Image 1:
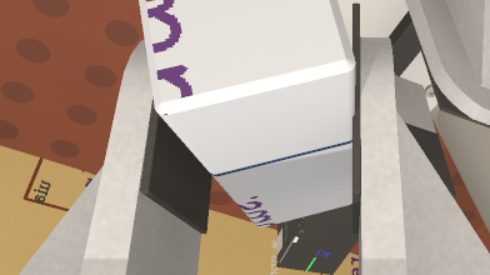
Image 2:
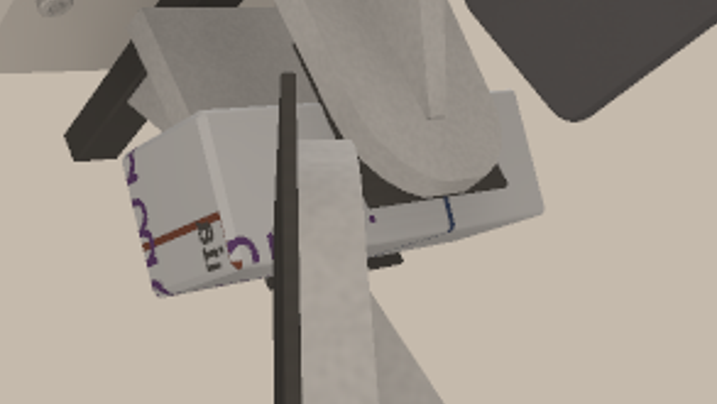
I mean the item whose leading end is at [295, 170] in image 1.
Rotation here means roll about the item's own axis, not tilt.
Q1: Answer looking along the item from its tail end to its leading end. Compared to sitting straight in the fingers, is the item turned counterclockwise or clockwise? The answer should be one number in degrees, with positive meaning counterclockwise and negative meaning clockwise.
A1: 14.8
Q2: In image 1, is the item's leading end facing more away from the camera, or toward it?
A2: away
